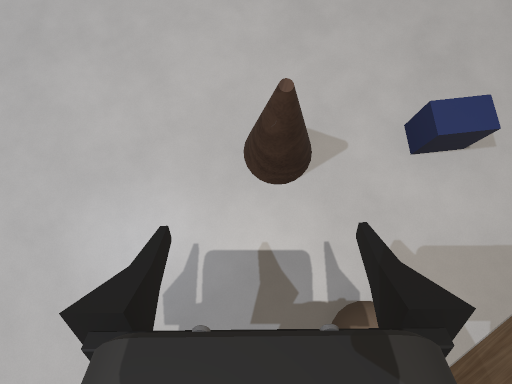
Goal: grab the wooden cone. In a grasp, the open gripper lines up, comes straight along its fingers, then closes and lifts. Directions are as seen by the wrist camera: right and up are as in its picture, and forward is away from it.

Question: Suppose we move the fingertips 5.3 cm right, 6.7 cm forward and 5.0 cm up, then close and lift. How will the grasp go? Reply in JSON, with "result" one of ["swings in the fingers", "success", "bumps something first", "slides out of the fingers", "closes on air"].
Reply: {"result": "bumps something first"}
